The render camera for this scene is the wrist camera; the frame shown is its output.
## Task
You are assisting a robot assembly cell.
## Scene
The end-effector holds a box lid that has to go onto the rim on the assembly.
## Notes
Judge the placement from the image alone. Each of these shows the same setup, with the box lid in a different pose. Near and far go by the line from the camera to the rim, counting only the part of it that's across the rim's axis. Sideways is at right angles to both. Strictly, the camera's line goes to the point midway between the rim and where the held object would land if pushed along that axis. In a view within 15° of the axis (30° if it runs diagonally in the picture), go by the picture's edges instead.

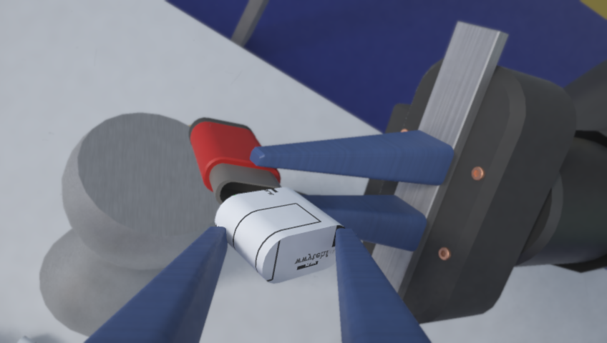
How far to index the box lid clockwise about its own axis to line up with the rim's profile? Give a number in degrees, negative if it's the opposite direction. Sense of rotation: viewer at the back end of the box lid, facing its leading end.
7

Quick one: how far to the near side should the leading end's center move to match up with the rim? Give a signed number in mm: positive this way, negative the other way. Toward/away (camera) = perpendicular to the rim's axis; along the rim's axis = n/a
-3

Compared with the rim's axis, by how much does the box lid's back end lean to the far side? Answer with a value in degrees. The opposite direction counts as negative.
13
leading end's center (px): (257, 211)

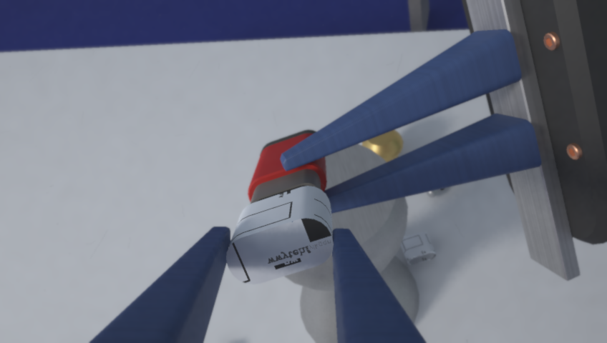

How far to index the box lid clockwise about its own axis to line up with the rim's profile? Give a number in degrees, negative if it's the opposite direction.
0

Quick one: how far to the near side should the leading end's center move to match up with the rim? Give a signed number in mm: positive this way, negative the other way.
0

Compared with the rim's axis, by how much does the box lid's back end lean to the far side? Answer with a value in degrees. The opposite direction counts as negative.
0
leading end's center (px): (285, 214)

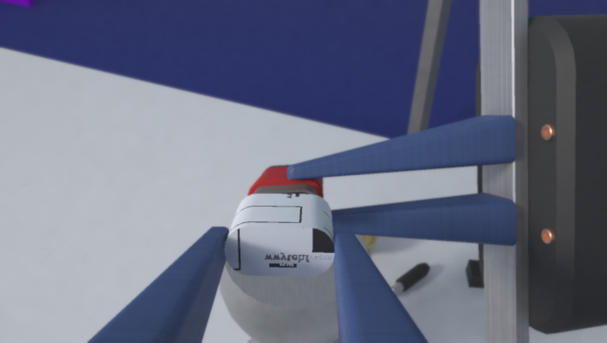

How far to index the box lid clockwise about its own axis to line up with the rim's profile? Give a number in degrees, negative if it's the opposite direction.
-4

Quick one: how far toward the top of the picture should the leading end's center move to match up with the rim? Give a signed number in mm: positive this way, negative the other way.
-1

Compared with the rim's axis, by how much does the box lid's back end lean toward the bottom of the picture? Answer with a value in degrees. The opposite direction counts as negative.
11
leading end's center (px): (284, 215)

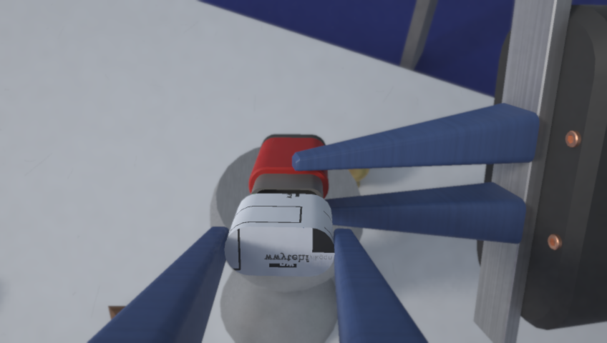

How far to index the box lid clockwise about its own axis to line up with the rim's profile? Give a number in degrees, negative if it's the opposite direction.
0

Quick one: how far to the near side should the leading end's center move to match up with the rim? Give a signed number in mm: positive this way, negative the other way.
0

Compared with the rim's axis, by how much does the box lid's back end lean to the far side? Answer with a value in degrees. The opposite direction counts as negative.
0
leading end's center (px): (284, 215)

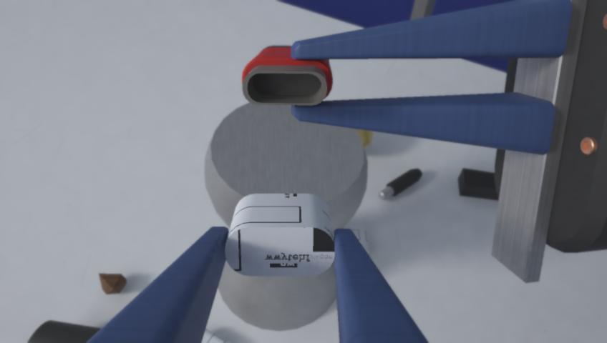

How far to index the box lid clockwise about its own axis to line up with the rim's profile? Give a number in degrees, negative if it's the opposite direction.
0

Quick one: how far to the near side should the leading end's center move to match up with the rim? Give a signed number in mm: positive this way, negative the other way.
34
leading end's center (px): (282, 214)

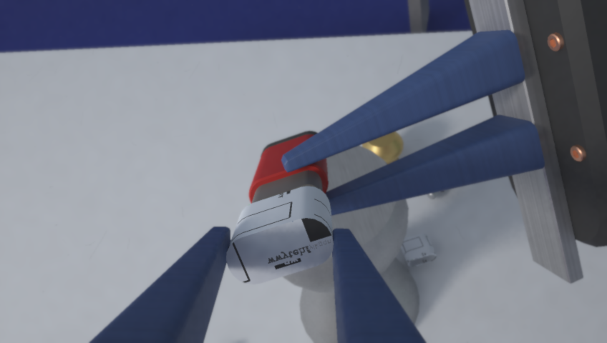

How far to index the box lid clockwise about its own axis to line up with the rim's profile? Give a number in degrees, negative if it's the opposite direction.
0

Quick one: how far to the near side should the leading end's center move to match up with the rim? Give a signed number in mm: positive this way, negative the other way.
0

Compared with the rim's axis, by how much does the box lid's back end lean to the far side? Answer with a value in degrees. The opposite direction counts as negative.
0
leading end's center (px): (284, 215)

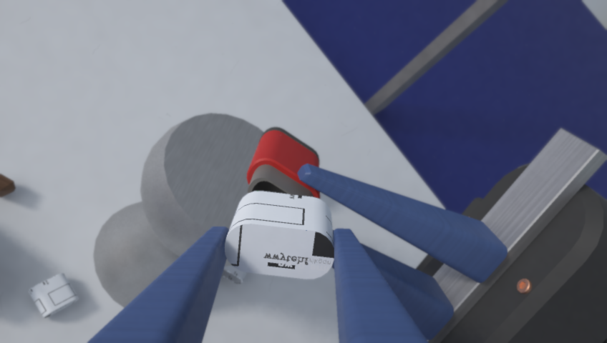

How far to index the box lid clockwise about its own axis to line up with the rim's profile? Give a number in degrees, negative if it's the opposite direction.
27

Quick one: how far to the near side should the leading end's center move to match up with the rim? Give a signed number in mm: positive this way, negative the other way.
-2

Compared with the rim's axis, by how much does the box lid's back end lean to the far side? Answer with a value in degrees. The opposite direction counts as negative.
0
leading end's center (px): (284, 215)

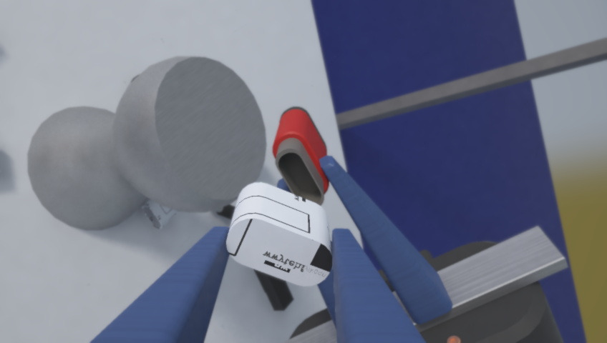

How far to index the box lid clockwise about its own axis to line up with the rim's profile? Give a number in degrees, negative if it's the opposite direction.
37

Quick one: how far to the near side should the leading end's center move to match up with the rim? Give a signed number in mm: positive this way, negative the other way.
3

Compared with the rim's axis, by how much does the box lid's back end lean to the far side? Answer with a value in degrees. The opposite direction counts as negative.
3
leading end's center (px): (282, 212)
